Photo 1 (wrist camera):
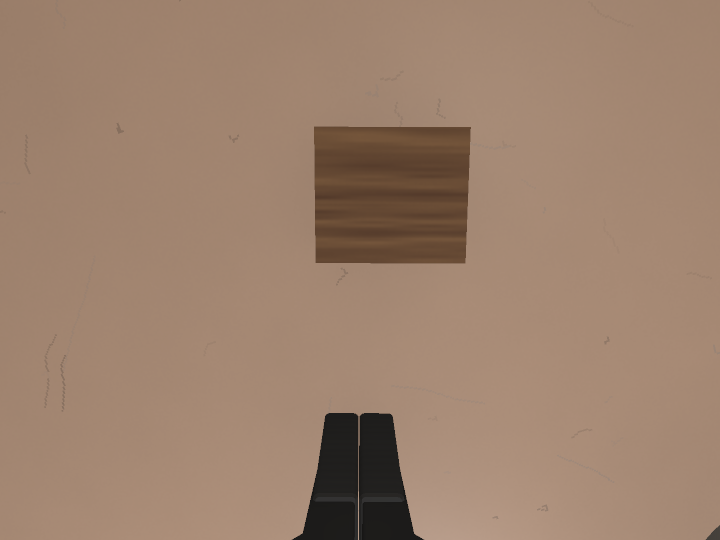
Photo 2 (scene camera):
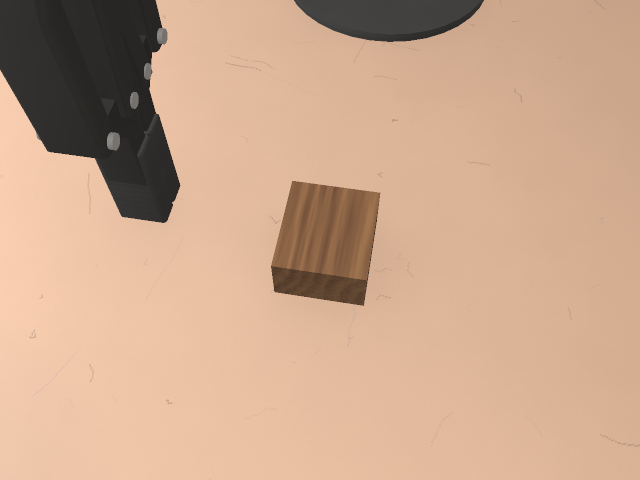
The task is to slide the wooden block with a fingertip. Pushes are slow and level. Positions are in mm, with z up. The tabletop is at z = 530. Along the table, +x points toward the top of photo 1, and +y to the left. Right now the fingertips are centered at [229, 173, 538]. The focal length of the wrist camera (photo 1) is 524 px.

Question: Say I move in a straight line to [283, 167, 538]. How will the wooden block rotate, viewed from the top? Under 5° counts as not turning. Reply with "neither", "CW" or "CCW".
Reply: neither
